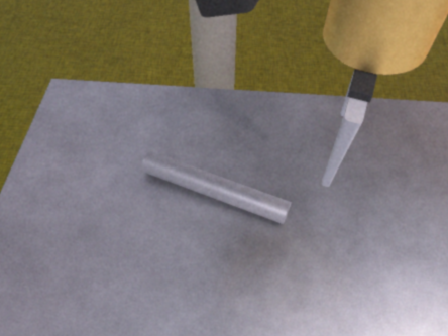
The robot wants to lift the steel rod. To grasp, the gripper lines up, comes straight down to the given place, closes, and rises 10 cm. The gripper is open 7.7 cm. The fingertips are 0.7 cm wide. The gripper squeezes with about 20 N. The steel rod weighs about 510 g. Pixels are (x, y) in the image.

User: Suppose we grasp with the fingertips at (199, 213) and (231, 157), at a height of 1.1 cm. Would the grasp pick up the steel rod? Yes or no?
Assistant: Yes
